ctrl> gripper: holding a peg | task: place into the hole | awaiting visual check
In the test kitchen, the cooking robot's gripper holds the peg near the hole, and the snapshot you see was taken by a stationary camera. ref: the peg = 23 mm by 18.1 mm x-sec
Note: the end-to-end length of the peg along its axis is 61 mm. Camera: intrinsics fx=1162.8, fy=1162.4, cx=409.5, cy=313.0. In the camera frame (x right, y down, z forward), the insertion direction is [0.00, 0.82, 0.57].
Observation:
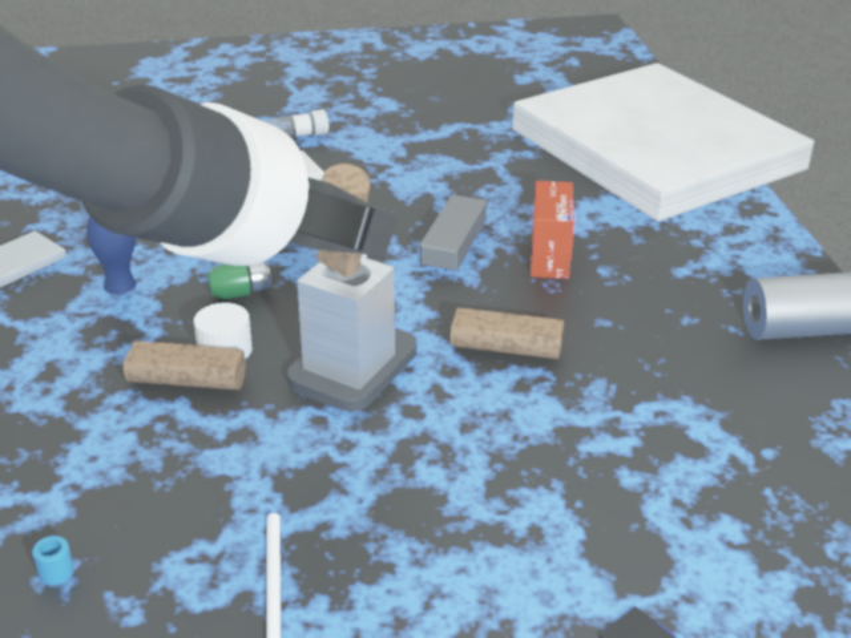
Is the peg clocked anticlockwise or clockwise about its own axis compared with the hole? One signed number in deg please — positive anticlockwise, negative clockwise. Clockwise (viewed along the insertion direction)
-2
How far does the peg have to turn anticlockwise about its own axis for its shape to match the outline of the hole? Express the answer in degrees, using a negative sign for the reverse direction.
2
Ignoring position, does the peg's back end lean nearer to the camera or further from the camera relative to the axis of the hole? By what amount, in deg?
Nearer, 20°
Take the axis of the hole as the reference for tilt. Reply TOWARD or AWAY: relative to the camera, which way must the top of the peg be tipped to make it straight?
AWAY
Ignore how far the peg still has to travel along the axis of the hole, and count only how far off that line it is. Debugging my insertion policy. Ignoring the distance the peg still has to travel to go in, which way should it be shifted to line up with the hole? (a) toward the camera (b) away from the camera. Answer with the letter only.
b
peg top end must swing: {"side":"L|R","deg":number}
{"side":"L","deg":5}
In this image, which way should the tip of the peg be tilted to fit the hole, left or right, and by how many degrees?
Right, 5 degrees
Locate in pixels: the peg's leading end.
[338, 261]
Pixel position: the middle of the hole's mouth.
[346, 274]
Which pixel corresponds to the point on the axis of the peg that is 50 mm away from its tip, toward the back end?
[344, 197]
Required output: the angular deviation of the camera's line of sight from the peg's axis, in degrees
38°
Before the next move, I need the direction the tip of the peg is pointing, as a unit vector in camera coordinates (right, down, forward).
[-0.10, 0.58, 0.81]
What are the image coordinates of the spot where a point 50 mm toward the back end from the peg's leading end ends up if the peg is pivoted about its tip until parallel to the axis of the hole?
[335, 175]
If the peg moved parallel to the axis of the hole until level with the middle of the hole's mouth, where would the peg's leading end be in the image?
[339, 278]
